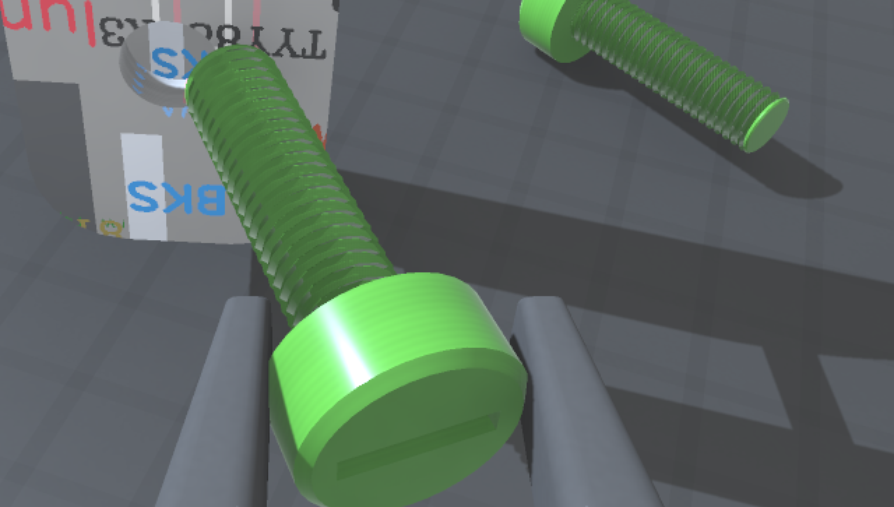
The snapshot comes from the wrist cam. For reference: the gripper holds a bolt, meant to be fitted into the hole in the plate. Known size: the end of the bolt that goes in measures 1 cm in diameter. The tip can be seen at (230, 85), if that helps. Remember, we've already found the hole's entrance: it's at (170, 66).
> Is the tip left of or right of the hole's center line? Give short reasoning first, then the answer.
Tip at (230, 85), hole at (170, 66)
Gap along the axis ≈ 2.8 mm
Pushed straight in, it lands at (232, 68)
Its miss has a component of 62.1 px right
Scale that way ≈ 9.96 px/mm
Offset = 62.1 / 9.96 = 6.2 mm
Final answer: right
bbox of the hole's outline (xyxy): [118, 21, 220, 107]
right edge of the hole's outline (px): (220, 74)
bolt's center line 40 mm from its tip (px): (387, 385)
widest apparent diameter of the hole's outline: 103 px
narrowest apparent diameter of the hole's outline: 85 px
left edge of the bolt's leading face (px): (184, 87)
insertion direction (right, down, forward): [0.00, -0.76, 0.65]
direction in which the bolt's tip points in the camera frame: [-0.35, -0.73, 0.59]
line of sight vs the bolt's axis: 39°
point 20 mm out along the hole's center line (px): (149, 197)
